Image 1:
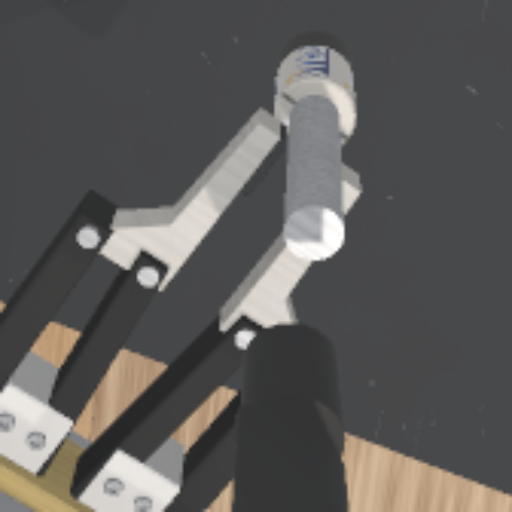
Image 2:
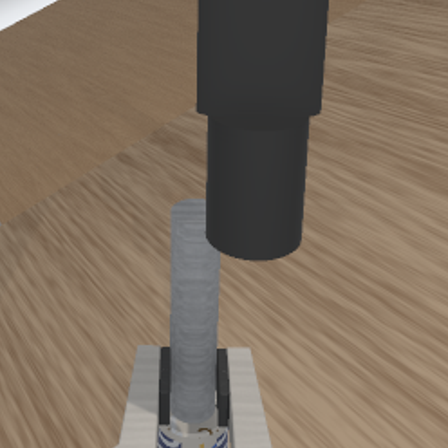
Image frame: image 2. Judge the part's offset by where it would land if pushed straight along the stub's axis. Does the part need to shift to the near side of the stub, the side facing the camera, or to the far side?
far

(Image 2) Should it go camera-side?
No.

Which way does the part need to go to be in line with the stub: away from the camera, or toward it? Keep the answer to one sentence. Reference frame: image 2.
It needs to go away from the camera.

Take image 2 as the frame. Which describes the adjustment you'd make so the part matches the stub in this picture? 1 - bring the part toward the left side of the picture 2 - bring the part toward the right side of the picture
1

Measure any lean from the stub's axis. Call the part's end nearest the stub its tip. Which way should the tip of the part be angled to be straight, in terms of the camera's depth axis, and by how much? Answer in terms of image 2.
Away from the camera, 3°

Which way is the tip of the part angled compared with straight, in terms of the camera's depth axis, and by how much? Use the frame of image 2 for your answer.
Toward the camera, 3°
